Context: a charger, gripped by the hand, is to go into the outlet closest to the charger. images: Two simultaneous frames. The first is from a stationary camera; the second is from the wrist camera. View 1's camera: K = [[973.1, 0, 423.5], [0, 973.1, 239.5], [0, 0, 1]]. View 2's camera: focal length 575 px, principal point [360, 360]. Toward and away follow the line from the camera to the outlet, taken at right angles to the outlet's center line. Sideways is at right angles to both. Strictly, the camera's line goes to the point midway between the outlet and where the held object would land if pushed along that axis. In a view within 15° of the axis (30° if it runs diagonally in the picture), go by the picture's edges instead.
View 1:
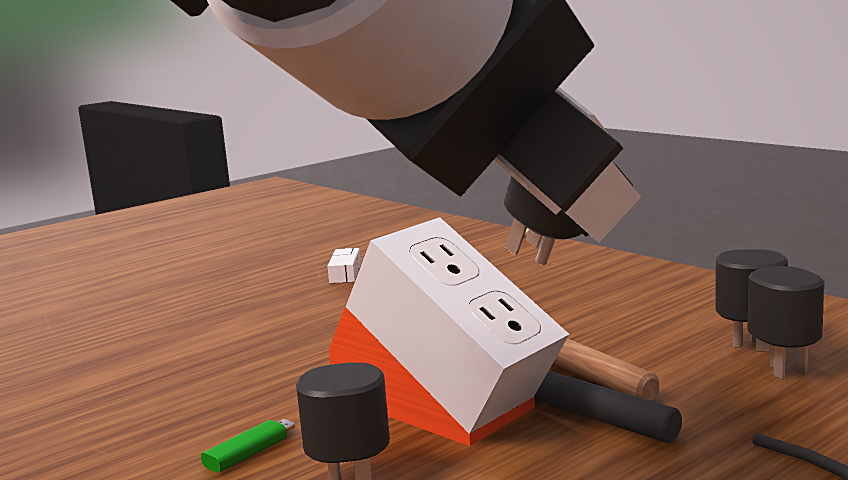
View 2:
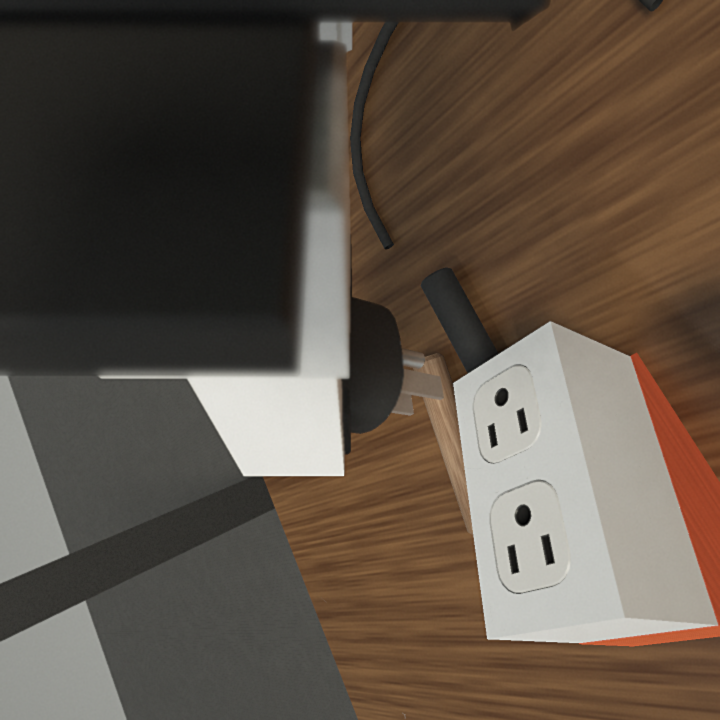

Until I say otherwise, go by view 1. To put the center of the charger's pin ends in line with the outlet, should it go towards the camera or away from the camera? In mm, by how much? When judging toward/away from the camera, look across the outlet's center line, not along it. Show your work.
View 1: leading end at [530, 254], outlet at [505, 316]
View 2: leading end at [423, 379], outlet at [504, 413]
Let g be the gap along the axis, d the offset away from view 1's camera, and s the offset to the right in view 1
s ≈ -2.4 mm
In view 1 it looks 26.9 mm out along the axis: 0.8 g + 0.6 d = 26.9
In view 2 it looks -2.3 mm across the axis (down is positive): 0.87 d - 0.49 s = -2.3
Solving: g = 36.6 mm, d = -4.0 mm
Answer: Away, 4.0 mm

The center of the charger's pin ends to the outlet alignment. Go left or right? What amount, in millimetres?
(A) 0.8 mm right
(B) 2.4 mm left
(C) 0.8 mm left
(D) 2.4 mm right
D

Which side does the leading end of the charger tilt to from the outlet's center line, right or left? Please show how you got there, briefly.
Leading end at [530, 254]
20 mm back along its center line: [545, 213]
If it were straight, that would be at [549, 216]
The difference has a component of 5.5 px left
At about 2.57 px/mm, that's 5.5 / 2.57 = 2.1 mm
Its back end leans asin(2.1 / 20) = 6° that way, so its leading end points right
Answer: Right

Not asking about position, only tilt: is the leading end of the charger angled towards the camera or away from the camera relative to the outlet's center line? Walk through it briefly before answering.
If it were straight, the charger would be seen about 57° from end-on
It's seen about 59° from end-on
Its back end leans 59 - 57 = 2° away from the camera, so its leading end points towards the camera
Answer: Towards

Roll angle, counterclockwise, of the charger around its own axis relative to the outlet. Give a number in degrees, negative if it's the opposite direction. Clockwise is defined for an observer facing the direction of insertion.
-3

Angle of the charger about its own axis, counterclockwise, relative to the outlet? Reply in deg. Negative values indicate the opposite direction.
-3
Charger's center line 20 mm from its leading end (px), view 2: [365, 368]
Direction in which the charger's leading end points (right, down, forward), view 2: [0.82, 0.17, 0.55]
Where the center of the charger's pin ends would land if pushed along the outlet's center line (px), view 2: [515, 409]
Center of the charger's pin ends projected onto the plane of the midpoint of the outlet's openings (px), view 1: [497, 319]

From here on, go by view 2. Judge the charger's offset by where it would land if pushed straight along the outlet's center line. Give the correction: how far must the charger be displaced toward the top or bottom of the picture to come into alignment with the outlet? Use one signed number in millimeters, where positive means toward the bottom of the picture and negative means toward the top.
+2.4 mm

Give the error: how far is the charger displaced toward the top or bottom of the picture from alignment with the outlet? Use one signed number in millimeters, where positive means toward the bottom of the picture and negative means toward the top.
-2.4 mm
